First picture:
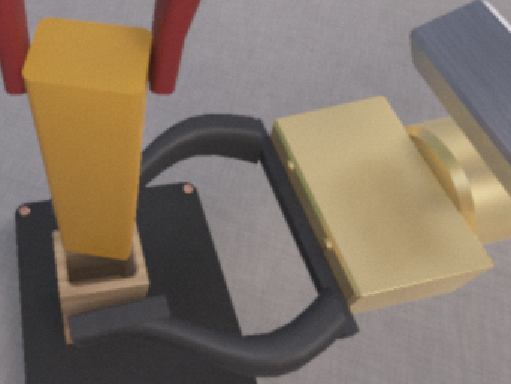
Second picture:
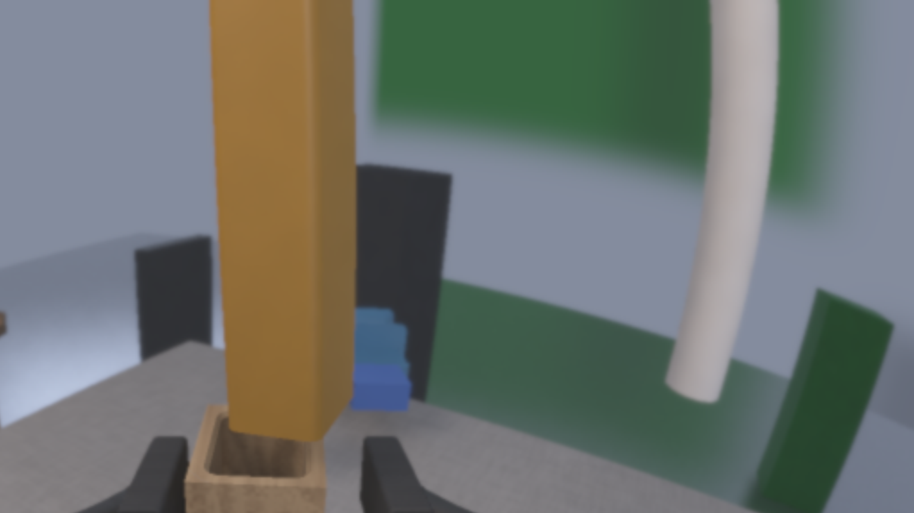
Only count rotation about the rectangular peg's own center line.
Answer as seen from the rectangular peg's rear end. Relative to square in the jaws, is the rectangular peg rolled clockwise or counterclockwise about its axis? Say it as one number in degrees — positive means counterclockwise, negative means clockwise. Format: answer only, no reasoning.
-11
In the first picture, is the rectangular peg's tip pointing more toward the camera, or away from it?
Away
